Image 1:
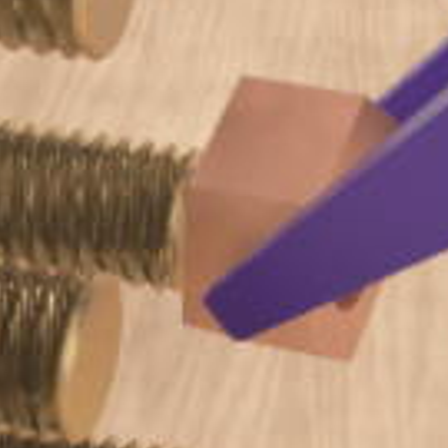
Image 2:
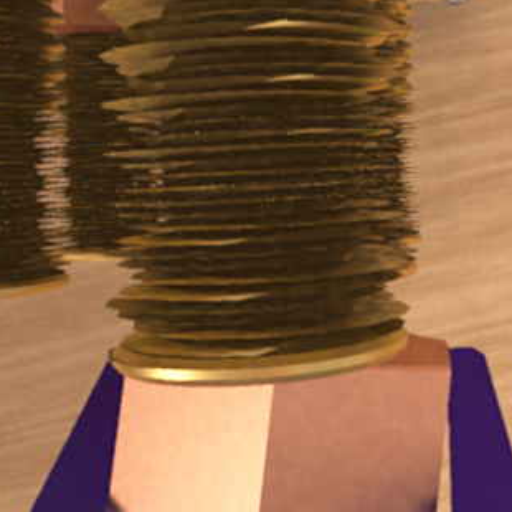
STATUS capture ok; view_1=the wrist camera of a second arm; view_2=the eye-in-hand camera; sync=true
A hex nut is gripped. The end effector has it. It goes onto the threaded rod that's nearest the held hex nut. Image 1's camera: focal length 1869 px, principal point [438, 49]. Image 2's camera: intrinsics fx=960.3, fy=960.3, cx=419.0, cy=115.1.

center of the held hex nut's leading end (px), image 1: [235, 209]
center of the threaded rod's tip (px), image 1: [197, 222]
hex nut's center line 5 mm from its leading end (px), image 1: [280, 217]
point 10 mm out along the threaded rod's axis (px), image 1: [289, 237]
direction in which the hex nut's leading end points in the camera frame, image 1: [-0.95, -0.15, 0.27]
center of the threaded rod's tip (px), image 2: [333, 277]
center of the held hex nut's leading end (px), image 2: [303, 336]
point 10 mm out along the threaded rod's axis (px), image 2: [337, 389]
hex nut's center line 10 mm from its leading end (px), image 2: [289, 453]
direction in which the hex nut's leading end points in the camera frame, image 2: [0.10, -0.99, 0.09]
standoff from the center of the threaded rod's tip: 4.6 mm
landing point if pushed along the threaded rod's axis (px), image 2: [301, 283]
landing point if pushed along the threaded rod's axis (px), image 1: [192, 202]
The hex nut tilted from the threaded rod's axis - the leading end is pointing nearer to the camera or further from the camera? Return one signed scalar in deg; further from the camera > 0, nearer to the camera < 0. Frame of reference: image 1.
9
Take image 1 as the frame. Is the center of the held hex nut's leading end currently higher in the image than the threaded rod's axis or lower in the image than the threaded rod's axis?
higher
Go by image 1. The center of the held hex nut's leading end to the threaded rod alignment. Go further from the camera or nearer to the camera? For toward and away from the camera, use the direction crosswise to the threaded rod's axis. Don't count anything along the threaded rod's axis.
further
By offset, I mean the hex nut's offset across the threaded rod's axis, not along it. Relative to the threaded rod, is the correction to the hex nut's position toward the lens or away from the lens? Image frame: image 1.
Away from the lens
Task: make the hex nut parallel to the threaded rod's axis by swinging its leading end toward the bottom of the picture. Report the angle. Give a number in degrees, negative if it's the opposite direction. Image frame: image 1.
2
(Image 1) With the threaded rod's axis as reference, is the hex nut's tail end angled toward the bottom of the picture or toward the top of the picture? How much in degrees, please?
down, 2°
